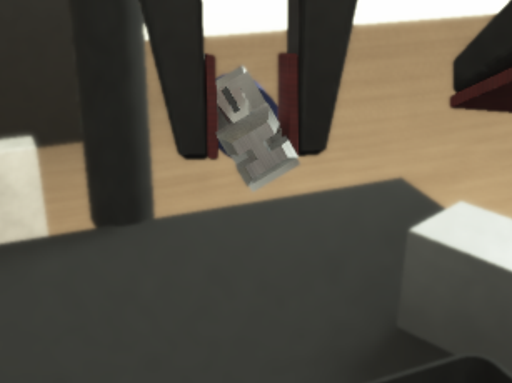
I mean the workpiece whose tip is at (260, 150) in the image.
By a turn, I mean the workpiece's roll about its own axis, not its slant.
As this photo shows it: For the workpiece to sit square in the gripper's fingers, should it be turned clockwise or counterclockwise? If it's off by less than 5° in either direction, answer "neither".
clockwise
